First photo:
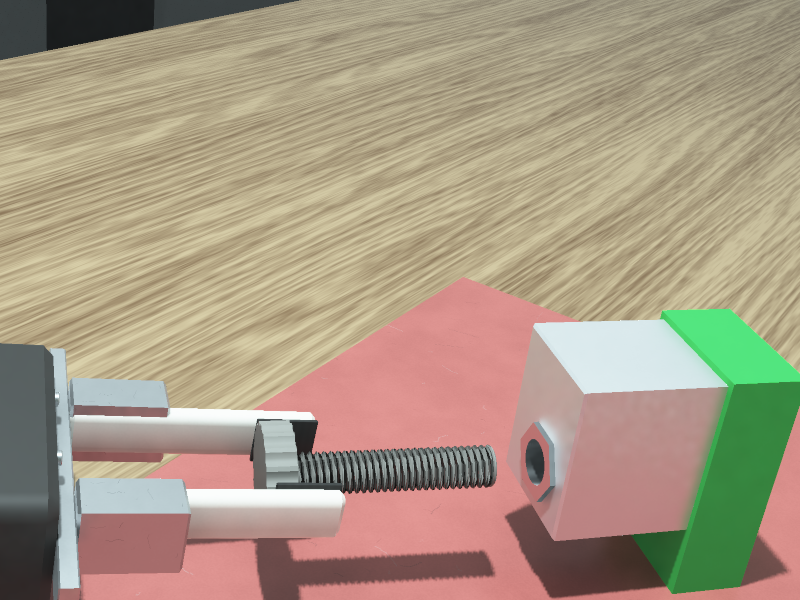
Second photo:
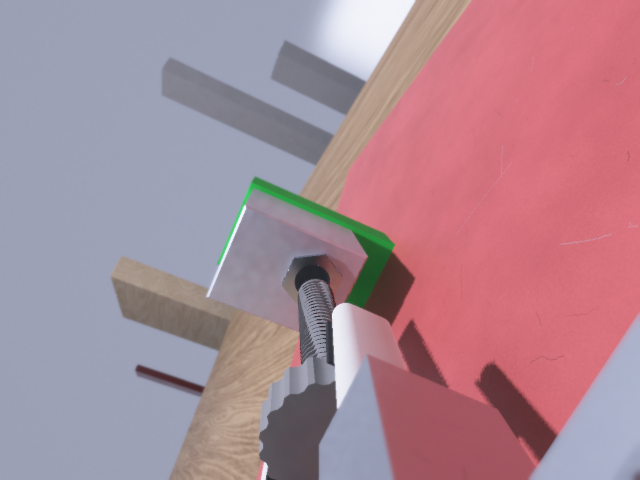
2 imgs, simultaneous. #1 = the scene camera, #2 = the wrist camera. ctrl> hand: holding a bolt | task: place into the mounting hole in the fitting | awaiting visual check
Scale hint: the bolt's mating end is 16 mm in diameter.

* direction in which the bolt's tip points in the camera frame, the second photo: [-0.07, -0.31, 0.95]
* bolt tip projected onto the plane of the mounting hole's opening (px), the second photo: [312, 280]
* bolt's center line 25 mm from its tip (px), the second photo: [319, 323]
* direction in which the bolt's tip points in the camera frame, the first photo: [0.97, -0.01, 0.24]
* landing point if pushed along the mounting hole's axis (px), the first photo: [535, 463]
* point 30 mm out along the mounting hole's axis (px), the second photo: [316, 307]
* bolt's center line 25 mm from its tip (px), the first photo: [425, 468]
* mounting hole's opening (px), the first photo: [534, 462]
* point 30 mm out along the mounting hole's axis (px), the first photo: [459, 466]
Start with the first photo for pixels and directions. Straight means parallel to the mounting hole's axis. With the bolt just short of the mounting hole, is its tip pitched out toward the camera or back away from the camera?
Out toward the camera
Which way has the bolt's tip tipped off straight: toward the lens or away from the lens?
Toward the lens, by 3.2°.
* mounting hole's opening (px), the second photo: [312, 281]
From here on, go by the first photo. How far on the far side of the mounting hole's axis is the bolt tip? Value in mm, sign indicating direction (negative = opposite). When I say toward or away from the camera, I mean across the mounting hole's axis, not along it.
-1
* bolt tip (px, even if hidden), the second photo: [315, 294]
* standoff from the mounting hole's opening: 18 mm
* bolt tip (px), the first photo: [490, 465]
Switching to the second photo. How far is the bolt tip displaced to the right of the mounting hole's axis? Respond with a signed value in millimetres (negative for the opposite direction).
0
